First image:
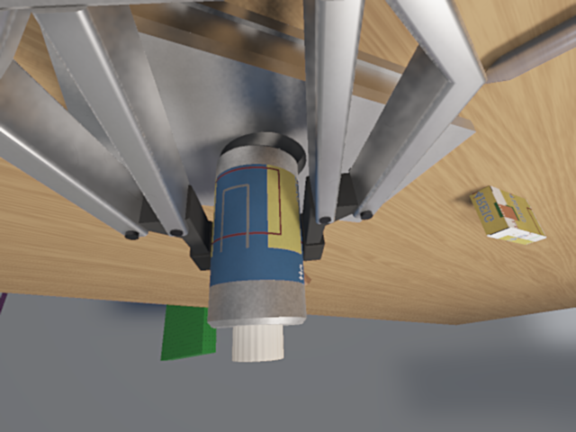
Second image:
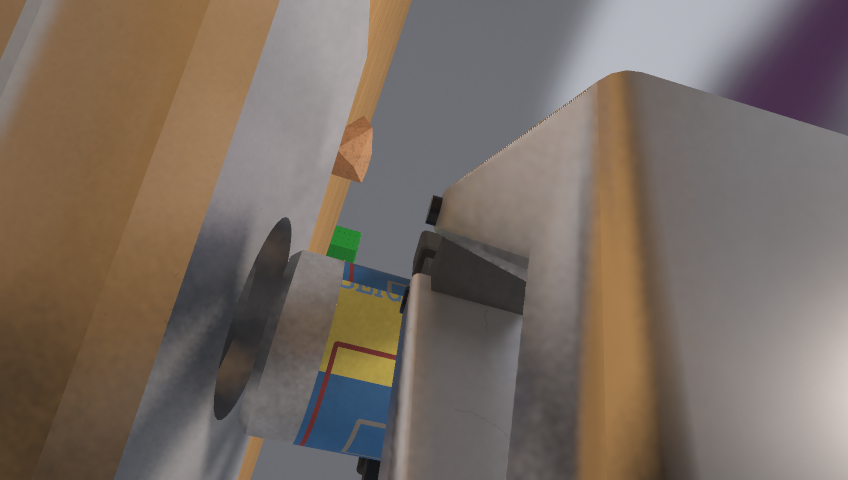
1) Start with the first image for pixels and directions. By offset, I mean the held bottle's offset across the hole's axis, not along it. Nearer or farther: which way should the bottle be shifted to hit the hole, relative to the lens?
Farther
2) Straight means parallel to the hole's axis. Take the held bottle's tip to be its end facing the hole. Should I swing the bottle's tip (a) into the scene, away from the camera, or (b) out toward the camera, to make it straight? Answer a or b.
a
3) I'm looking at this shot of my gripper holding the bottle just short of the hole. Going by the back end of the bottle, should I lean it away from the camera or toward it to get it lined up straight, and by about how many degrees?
Toward the camera, 6°
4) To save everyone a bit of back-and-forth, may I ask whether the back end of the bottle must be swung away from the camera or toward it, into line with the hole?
Toward
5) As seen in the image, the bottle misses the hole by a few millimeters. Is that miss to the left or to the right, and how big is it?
To the left, 3.2 mm
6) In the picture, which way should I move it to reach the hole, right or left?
right
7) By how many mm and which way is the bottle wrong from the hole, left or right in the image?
3.2 mm left
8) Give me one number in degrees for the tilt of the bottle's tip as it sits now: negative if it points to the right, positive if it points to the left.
-2°
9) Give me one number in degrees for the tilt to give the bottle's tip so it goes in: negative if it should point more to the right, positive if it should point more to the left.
+2°
